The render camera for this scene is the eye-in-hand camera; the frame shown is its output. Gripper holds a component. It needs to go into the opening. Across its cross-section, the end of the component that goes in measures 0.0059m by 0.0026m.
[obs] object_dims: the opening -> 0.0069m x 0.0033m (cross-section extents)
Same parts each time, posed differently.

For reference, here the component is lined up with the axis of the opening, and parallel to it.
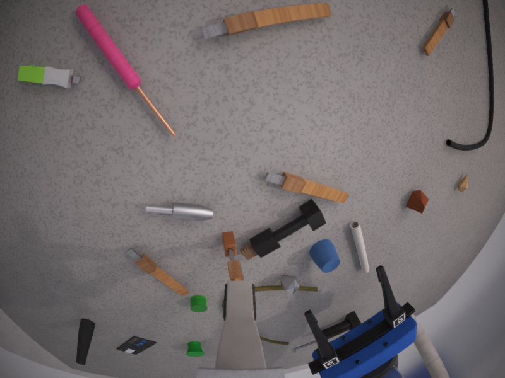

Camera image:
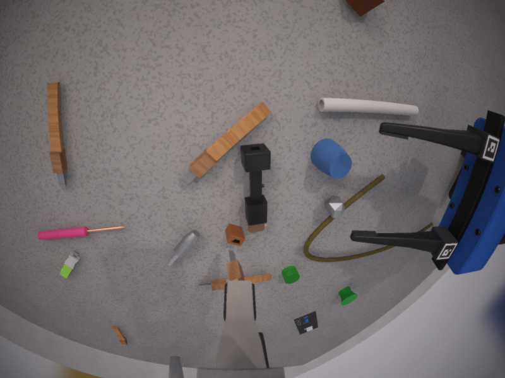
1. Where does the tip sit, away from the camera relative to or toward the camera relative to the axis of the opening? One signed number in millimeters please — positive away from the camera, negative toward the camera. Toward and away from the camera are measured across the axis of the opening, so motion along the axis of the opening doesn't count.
-1.0
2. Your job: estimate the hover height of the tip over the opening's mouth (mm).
10.6 mm

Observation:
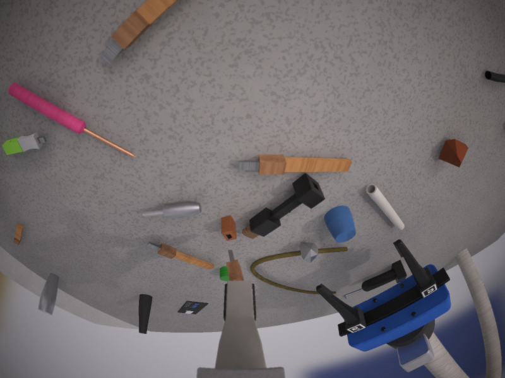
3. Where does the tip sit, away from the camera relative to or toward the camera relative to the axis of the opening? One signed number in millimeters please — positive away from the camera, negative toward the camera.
1.2
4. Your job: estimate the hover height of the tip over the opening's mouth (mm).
11.9 mm

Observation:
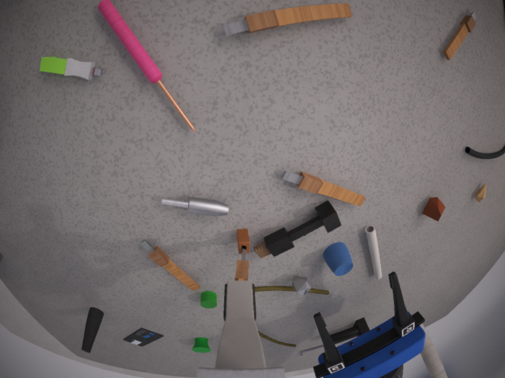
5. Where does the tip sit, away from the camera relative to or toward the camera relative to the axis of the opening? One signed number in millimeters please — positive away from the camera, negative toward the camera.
1.4
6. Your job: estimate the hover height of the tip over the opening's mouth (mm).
1.5 mm

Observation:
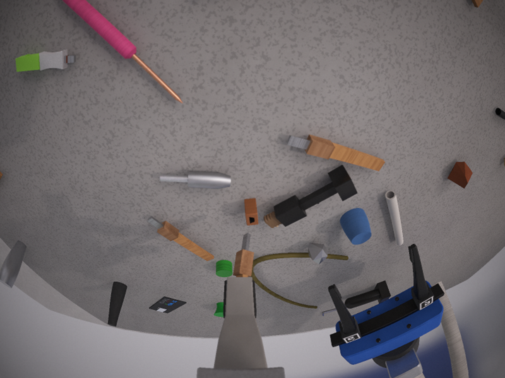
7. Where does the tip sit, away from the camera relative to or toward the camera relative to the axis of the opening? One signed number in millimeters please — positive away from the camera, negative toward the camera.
0.9
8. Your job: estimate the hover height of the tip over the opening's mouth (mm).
10.5 mm
